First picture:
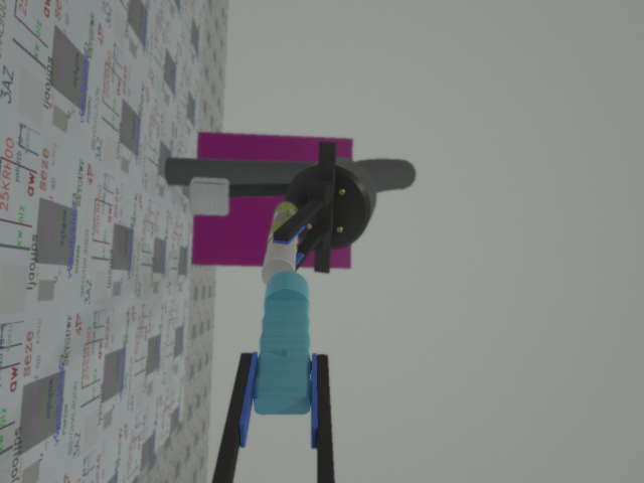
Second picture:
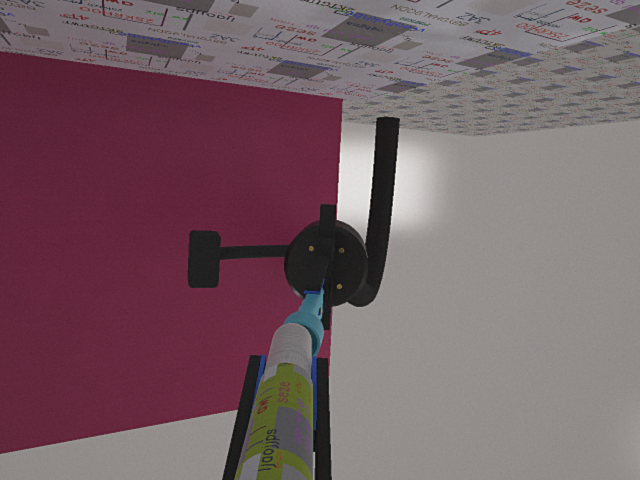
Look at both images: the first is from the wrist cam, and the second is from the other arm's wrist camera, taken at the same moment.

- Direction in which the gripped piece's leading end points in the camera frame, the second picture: [-0.11, 0.12, -0.99]
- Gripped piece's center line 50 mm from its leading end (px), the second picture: [310, 313]
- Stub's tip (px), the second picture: [291, 341]
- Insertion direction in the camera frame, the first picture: [-0.04, -0.32, 0.95]
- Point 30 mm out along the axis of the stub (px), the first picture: [274, 298]
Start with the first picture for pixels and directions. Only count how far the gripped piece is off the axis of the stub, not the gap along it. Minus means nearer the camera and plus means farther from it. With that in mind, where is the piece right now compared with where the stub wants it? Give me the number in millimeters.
+2.1 mm
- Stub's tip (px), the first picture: [278, 274]
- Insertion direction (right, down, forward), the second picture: [0.02, 0.15, -0.99]
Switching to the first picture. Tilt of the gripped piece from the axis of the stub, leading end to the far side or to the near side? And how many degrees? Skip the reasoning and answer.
Near side, 7 degrees
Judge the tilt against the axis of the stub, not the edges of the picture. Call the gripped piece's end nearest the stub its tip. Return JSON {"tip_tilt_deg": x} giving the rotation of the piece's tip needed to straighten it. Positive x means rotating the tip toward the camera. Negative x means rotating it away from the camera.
{"tip_tilt_deg": -7}
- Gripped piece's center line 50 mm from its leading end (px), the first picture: [284, 351]
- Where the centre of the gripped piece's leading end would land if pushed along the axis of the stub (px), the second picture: [296, 353]
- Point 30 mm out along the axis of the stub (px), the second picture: [294, 320]
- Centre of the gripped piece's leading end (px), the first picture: [287, 289]
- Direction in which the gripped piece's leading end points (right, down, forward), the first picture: [-0.05, -0.44, 0.90]
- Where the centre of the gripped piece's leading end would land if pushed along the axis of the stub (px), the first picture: [288, 279]
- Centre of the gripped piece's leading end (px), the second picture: [297, 342]
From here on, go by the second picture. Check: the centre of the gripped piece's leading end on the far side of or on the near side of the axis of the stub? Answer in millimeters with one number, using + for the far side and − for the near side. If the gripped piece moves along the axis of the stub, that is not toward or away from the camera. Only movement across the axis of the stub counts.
+5.5
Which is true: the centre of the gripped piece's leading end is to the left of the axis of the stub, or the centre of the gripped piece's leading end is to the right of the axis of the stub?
Right
